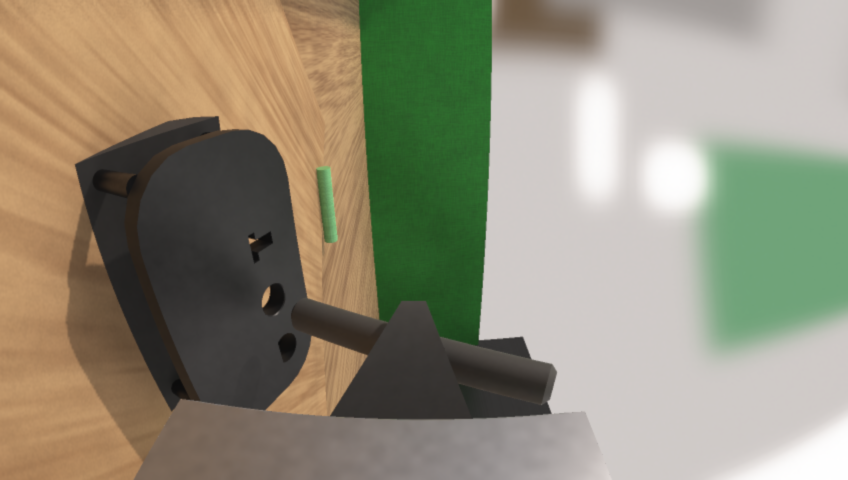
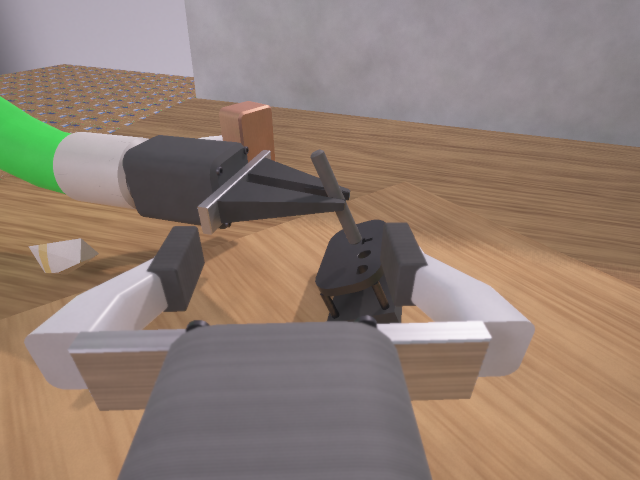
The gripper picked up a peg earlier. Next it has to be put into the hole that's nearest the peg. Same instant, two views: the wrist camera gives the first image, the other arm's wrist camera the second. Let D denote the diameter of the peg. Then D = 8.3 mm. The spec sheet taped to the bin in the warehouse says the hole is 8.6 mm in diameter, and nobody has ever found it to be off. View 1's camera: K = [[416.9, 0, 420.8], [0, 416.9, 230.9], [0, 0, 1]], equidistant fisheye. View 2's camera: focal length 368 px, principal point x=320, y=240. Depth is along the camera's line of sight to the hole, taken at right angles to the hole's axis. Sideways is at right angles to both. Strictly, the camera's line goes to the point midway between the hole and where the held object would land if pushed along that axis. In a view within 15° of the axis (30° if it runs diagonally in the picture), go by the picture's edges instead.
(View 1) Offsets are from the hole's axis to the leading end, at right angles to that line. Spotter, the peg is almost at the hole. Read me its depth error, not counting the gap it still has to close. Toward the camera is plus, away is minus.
+1.2 mm
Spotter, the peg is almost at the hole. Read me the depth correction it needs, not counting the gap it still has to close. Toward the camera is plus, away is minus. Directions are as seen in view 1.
-1.2 mm
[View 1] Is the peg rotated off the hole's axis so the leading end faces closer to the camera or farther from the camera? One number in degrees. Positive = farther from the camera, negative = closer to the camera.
0.0
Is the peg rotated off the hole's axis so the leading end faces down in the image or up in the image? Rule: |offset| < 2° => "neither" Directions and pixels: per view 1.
neither
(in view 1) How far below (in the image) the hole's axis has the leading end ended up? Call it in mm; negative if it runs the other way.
1.0
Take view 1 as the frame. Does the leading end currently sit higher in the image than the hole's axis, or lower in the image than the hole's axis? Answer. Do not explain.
Lower
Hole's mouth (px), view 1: x=274, y=299
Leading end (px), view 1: x=298, y=312
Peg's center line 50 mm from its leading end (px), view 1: x=500, y=373
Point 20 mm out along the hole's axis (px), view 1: x=336, y=321
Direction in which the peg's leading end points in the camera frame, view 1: [-0.91, -0.16, 0.38]
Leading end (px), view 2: x=356, y=242
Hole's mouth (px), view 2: x=364, y=254
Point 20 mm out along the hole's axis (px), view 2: x=352, y=227
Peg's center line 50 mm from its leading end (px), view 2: x=323, y=169
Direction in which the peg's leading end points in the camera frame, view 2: [0.40, 0.81, 0.42]
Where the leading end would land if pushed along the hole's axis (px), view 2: x=361, y=254
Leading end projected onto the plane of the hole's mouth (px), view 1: x=270, y=302
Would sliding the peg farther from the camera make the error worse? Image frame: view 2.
Yes
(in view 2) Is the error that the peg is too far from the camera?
Yes
